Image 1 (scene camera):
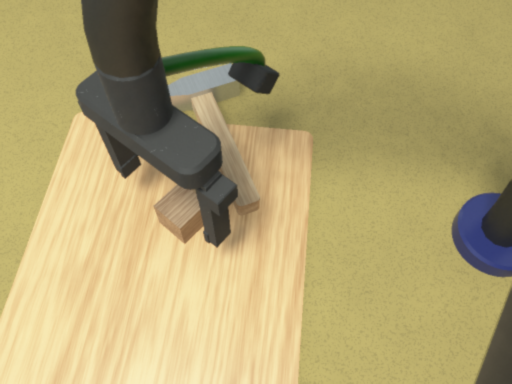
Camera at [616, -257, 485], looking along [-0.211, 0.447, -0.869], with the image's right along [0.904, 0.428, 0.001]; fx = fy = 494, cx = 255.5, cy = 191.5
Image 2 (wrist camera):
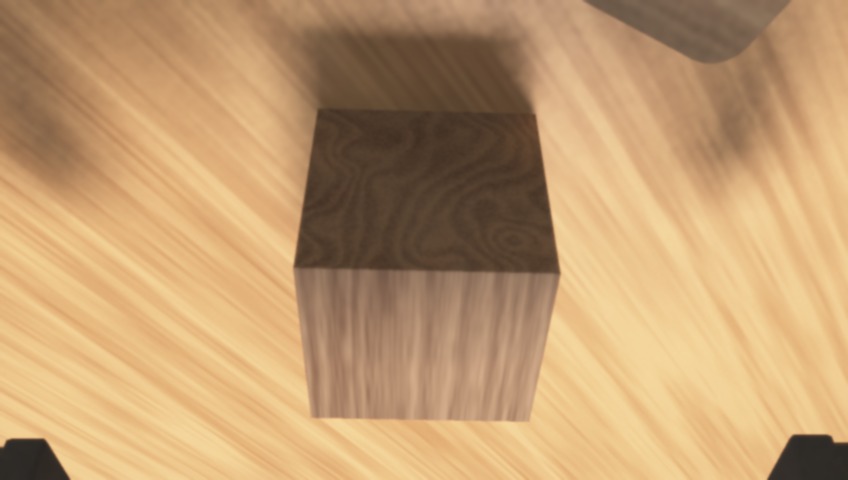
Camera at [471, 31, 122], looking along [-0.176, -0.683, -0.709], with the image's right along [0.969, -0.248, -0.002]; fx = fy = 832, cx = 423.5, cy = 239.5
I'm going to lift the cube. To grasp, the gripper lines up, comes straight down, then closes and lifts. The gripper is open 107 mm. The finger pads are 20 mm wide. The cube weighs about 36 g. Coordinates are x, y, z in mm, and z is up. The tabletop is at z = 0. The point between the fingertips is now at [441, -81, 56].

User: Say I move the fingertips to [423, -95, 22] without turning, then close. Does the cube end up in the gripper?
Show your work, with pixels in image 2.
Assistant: Open fingertips: [80, 366] and [621, 363]
Their height above the table: 22 mm
Way in: clear.
The fingers overlap it by 17 mm from their tips.
They meet a corner or a slope.
That's too steep for friction to hold.
Answer: No.

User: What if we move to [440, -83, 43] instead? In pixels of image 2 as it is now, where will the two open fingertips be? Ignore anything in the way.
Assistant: [95, 410] and [733, 406]

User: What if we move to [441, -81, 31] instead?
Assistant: [115, 344] and [724, 340]
